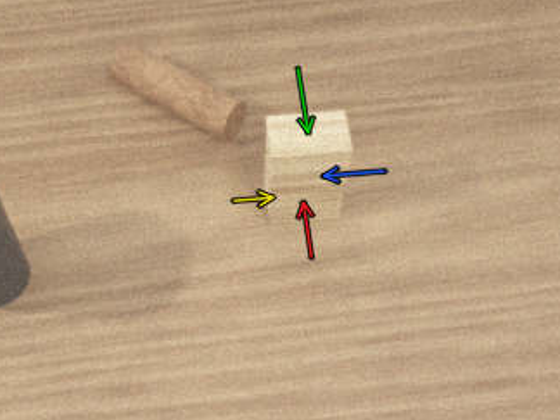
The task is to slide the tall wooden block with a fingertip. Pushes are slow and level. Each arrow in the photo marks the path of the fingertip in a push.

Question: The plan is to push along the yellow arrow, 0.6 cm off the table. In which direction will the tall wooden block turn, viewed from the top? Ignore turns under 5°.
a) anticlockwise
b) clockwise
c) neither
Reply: c
